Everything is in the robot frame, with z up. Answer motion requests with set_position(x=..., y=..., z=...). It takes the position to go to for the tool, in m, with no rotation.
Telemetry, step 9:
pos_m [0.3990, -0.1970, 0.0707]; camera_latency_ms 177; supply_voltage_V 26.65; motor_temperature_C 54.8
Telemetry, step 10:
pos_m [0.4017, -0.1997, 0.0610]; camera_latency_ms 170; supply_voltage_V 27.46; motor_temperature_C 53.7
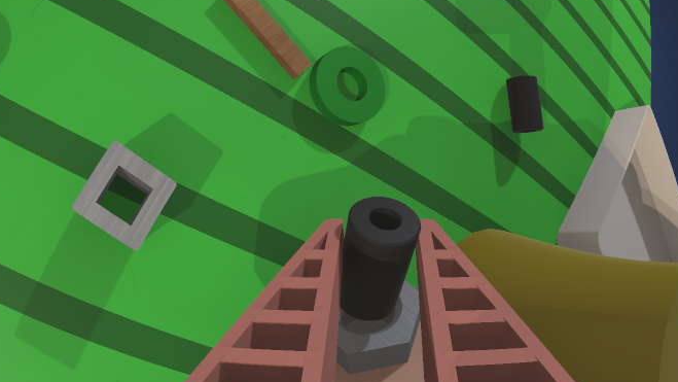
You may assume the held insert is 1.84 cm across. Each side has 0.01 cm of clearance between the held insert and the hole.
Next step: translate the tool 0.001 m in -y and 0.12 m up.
set_position(x=0.4017, y=-0.2007, z=0.1810)

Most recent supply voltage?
27.46 V
